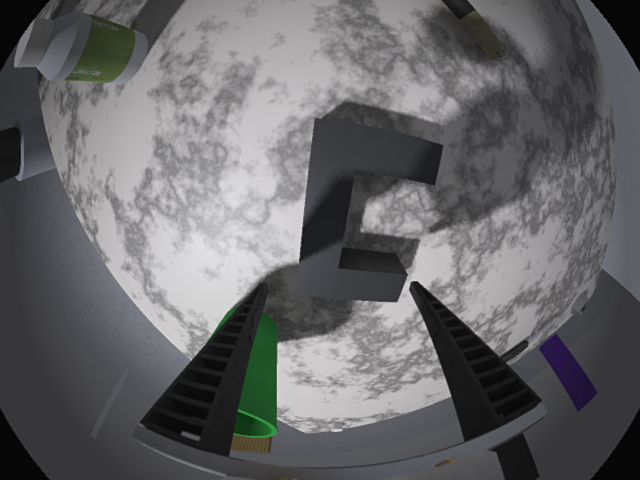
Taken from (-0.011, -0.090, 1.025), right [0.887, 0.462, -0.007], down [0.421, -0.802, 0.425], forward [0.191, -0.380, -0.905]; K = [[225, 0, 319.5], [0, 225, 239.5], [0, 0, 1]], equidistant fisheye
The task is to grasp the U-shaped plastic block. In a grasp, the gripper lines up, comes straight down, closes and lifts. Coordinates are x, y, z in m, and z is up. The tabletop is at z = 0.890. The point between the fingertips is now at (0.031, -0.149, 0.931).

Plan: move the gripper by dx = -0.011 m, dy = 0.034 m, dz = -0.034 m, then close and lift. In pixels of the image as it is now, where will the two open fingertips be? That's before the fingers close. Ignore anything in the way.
(283, 204) and (408, 205)

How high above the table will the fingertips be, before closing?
0.006 m

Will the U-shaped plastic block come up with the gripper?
Yes

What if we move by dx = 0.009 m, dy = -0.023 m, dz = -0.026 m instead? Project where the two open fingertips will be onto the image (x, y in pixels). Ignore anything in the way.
(275, 292) and (386, 292)

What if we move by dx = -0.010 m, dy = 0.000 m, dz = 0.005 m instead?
(249, 285) and (399, 285)

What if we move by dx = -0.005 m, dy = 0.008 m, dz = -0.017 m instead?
(271, 255) and (402, 255)

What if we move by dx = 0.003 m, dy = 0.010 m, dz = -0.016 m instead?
(284, 259) and (414, 258)
